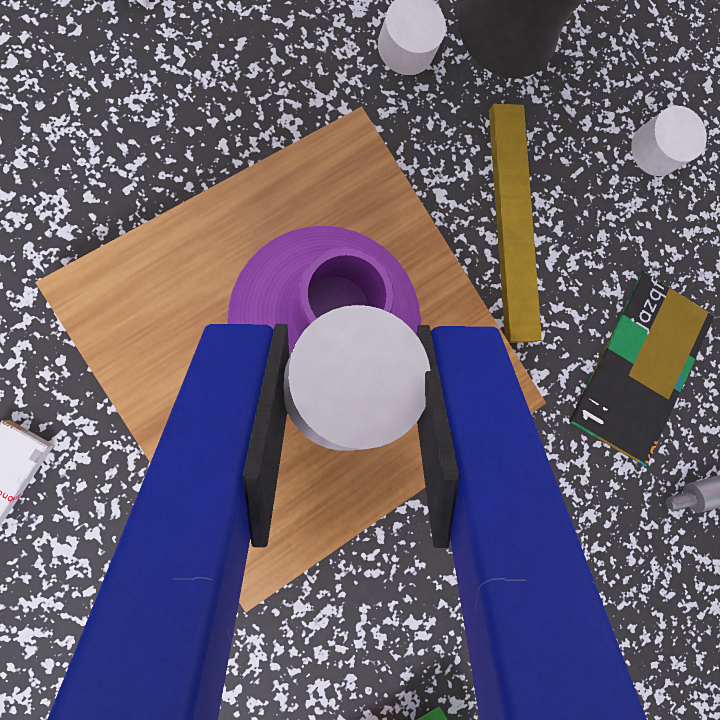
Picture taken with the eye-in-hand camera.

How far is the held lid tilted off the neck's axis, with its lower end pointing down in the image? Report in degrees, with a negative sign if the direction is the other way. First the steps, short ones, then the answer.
Lower end at (345, 387)
10 mm back along its center line: (355, 380)
If it were straight, that would be at (353, 384)
The difference has a component of 4.7 px up in the image
At about 5.98 px/mm, that's 4.7 / 5.98 = 0.8 mm
Its upper end leans asin(0.8 / 10) = 5° that way, so its lower end points down in the image
=> 5
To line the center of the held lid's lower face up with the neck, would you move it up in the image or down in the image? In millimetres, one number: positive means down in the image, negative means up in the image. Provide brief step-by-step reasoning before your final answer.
Lower end at (345, 387), neck at (347, 294)
Gap along the axis ≈ 1.1 mm
Pushed straight on, it lands at (344, 387)
Its miss has a component of 93.4 px down in the image
Scale that way ≈ 5.34 px/mm
Offset = 93.4 / 5.34 = 17.5 mm
=> -17.5
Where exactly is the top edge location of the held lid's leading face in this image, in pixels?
(344, 326)
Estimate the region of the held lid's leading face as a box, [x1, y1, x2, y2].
[282, 326, 405, 450]
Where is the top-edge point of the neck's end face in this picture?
(347, 246)
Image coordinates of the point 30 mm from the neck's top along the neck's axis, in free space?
(379, 253)
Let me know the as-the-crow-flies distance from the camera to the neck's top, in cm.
11.5 cm
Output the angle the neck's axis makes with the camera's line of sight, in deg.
14
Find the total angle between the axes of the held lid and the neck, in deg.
5
